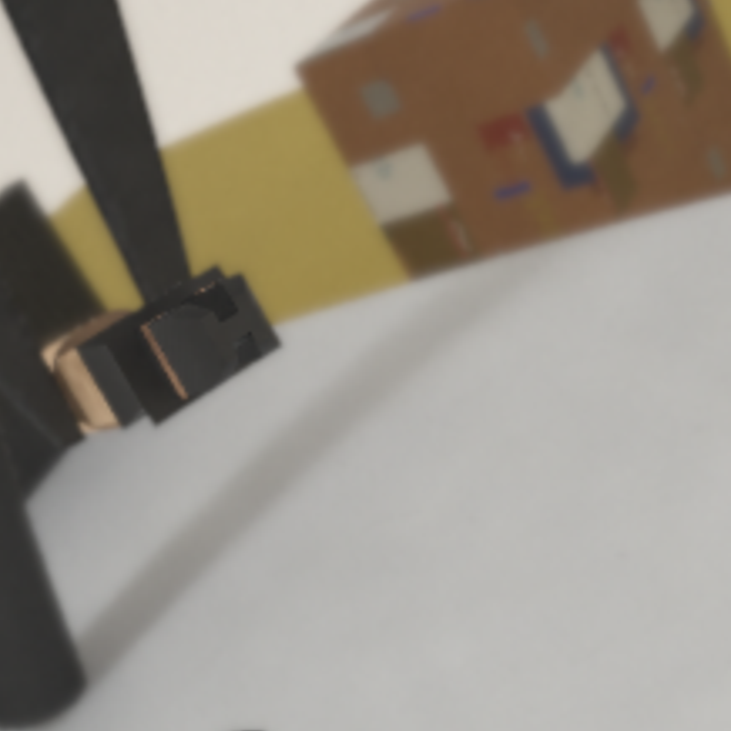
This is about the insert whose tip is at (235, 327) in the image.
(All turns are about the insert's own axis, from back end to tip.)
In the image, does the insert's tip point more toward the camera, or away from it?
Toward

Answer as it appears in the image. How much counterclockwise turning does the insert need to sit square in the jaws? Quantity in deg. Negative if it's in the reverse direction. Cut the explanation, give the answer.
-3
